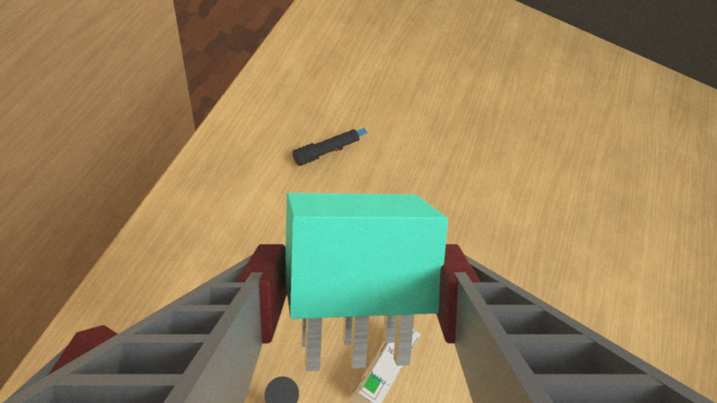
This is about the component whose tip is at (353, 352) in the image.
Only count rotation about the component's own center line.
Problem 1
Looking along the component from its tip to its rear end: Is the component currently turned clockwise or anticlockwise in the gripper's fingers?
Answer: Clockwise
